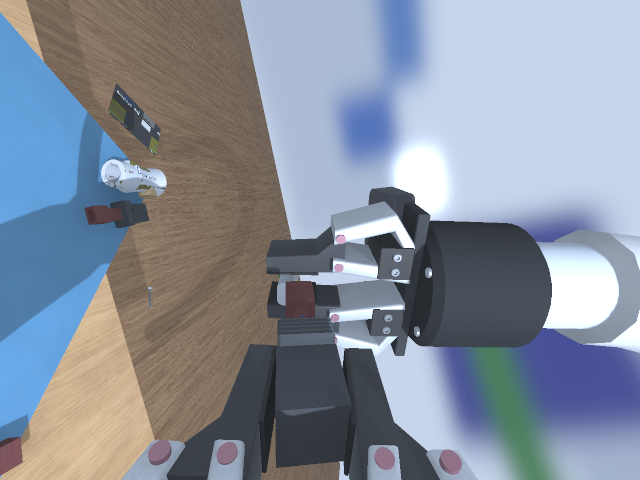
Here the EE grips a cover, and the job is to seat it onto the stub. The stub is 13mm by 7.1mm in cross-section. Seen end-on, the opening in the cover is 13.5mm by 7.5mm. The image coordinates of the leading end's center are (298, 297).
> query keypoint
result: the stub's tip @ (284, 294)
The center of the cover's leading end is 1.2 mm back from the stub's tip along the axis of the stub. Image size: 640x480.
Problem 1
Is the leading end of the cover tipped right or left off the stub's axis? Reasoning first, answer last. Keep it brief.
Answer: Leading end at (298, 297)
50 mm back along its center line: (306, 375)
If it were straight, that would be at (288, 375)
The difference has a component of 17.9 px right
At about 2.89 px/mm, that's 17.9 / 2.89 = 6.2 mm
Its rear end leans asin(6.2 / 50) = 7° that way, so its leading end points left
Answer: Left
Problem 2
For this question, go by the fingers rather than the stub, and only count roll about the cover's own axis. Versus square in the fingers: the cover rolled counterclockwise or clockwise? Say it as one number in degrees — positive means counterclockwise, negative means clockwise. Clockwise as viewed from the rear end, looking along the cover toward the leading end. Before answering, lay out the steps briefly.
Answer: Across its leading end, its midline runs from (285, 297) to (311, 296)
Square in the fingers, that would run from (285, 297) to (311, 296)
So it's rolled about 0°
Answer: 0
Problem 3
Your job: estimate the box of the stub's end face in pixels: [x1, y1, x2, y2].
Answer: [276, 282, 291, 305]
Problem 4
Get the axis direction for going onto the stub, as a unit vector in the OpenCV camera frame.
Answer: [0.00, -0.36, 0.93]
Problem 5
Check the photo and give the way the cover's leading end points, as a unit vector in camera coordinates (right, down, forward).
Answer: [-0.12, -0.37, 0.92]
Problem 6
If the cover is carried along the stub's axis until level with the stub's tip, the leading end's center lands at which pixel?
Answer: (298, 296)
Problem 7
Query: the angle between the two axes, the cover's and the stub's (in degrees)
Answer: 7
